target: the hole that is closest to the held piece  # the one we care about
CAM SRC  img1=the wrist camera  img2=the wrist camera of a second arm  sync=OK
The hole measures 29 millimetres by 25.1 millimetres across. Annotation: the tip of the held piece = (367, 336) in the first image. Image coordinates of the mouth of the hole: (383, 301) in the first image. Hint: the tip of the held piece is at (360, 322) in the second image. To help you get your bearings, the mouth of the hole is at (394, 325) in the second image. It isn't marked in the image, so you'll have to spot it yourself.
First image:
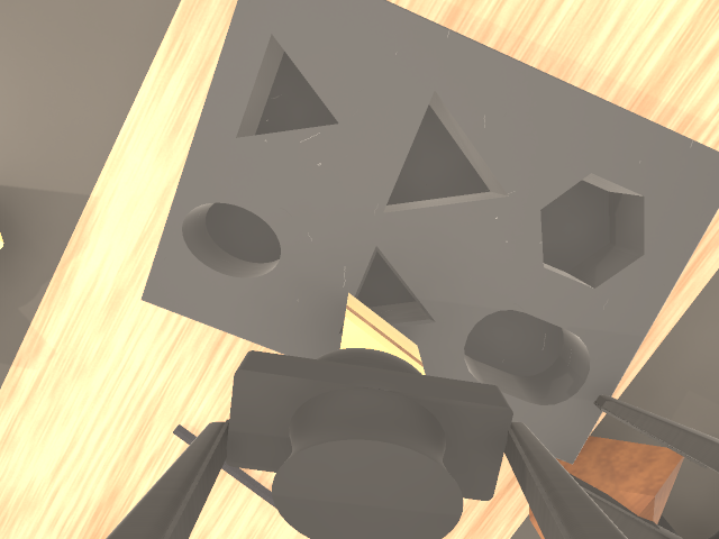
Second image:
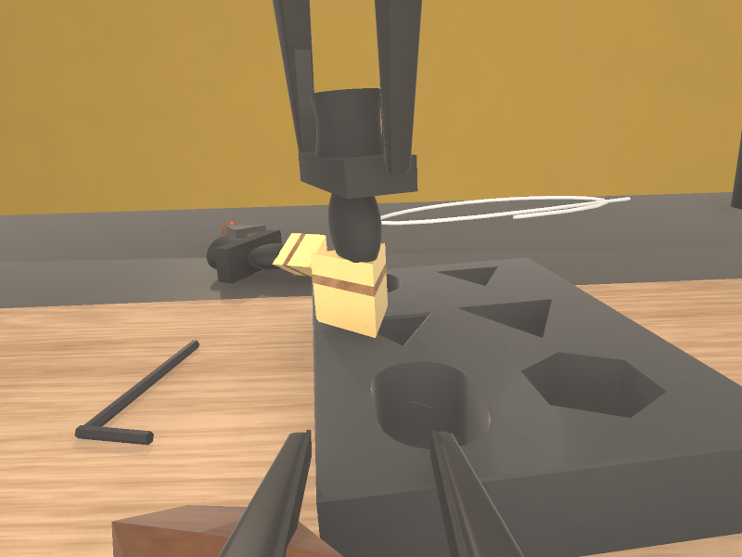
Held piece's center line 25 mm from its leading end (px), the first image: (367, 368)
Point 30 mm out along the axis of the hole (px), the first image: (387, 333)
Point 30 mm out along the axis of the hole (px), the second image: (391, 245)
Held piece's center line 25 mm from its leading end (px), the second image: (356, 256)
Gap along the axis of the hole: 2.1 mm
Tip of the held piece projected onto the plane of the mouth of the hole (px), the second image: (360, 327)
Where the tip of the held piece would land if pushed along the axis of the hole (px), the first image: (367, 334)
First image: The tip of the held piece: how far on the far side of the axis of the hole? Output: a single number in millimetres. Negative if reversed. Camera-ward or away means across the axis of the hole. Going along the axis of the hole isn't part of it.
11.1
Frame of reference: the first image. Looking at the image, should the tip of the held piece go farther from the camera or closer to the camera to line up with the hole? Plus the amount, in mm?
11.1 mm closer
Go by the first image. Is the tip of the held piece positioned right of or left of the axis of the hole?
Left
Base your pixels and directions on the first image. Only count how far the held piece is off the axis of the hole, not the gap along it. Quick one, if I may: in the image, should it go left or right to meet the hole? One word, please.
right
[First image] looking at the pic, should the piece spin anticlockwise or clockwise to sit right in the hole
clockwise
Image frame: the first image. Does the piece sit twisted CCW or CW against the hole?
It sits twisted 14° CCW.
